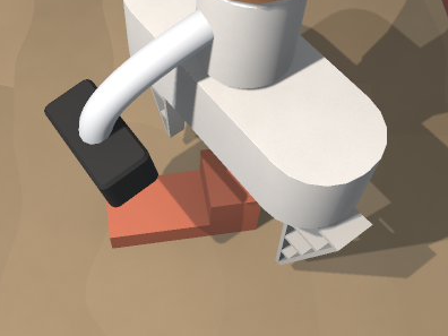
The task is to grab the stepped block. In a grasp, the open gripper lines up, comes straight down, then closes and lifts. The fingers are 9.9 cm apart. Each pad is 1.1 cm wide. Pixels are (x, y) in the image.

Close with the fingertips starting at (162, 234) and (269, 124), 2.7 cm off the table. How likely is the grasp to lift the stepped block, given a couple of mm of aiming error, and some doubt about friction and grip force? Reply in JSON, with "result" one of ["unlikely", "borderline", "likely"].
{"result": "borderline"}
